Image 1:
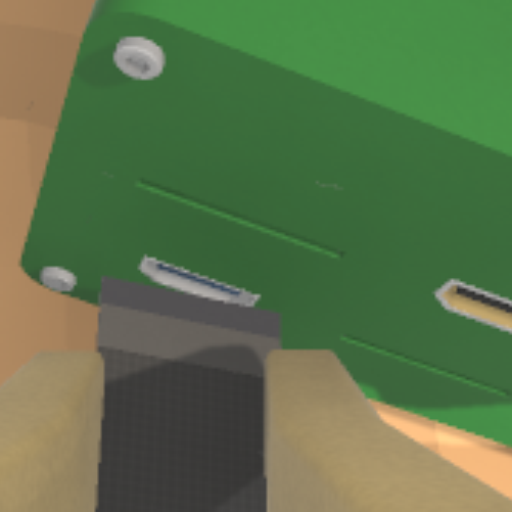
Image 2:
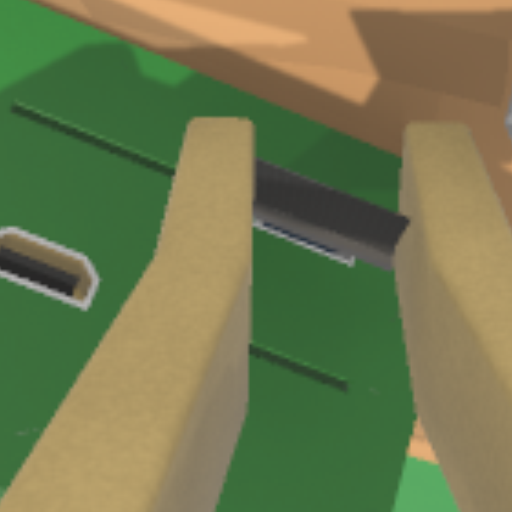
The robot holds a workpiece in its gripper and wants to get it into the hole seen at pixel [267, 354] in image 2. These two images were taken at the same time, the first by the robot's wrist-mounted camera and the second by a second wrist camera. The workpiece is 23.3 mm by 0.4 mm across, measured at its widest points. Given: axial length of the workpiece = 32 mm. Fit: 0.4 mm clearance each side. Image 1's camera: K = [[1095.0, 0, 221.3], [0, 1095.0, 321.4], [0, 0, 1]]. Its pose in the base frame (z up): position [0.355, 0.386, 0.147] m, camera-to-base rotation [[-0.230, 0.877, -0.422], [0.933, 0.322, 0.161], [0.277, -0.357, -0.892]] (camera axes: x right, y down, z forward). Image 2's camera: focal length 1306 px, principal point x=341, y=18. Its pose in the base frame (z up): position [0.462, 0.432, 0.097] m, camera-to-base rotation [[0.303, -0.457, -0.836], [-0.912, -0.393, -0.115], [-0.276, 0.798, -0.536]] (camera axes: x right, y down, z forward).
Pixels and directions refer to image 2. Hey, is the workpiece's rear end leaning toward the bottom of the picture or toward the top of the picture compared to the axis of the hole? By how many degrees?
8° down
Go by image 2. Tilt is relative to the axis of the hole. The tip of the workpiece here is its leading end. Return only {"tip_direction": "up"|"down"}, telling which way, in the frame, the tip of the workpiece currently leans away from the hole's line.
{"tip_direction": "up"}
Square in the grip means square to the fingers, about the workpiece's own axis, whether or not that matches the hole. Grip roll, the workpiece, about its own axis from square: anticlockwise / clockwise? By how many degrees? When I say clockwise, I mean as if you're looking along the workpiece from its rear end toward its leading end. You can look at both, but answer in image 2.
21° clockwise
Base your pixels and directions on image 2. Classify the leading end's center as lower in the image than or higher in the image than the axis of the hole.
higher
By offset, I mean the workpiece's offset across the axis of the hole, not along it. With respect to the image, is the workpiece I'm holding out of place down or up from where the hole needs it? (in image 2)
up
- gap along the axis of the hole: 2.9 mm
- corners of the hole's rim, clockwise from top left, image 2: x=185, y=317, x=350, y=382, x=347, y=391, x=182, y=325
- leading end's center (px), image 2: x=312, y=239
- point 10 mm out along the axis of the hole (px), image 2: x=287, y=335
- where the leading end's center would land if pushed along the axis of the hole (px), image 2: x=306, y=245
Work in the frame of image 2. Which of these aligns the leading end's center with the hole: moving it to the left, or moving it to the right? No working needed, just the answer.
left
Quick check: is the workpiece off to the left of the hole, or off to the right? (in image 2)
It's off to the right.
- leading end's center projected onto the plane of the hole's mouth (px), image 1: x=198, y=275
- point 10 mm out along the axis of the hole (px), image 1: x=220, y=296
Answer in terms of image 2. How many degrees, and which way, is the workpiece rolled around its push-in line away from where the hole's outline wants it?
3° clockwise.
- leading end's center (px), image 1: x=192, y=295
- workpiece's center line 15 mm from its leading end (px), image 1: x=190, y=401
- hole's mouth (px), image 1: x=241, y=219
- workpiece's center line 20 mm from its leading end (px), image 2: x=321, y=207
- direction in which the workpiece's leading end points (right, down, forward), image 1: [0.00, -0.83, 0.55]
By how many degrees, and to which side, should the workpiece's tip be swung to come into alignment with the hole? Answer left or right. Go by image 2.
13 degrees, left
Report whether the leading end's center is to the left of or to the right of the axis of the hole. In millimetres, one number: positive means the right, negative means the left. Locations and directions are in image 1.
-3.1
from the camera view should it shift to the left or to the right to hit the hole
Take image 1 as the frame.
to the right
